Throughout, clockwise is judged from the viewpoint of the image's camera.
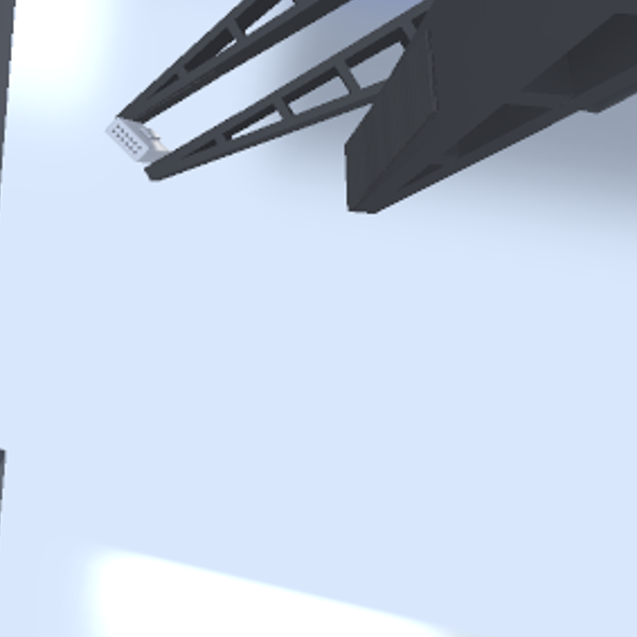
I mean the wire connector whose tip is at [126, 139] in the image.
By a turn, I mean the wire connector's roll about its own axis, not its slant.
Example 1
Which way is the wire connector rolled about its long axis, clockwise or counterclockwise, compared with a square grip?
Counterclockwise
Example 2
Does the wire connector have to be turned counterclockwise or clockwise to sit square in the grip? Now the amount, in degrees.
Clockwise, 16°
